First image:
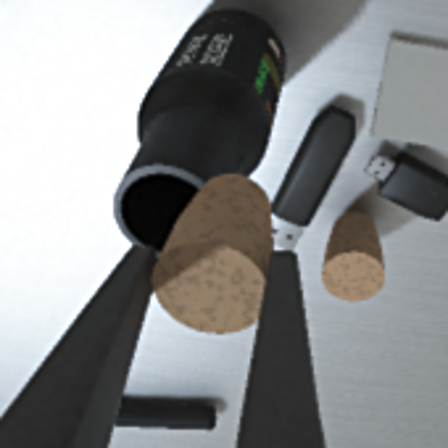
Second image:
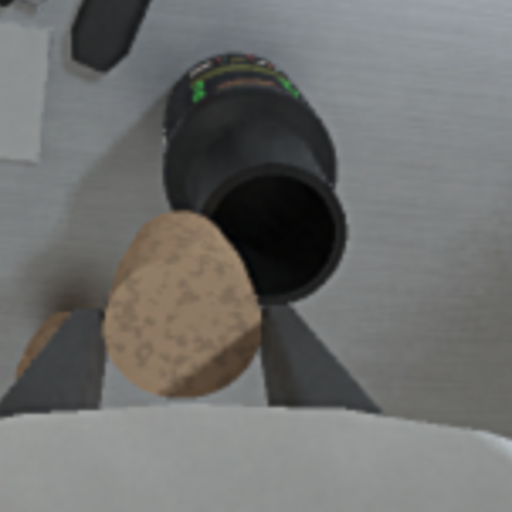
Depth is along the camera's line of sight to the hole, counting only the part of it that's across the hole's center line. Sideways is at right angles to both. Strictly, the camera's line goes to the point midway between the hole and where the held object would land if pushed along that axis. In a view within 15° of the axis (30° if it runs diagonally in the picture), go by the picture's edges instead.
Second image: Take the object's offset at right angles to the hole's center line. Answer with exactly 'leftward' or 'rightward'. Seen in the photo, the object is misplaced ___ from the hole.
leftward
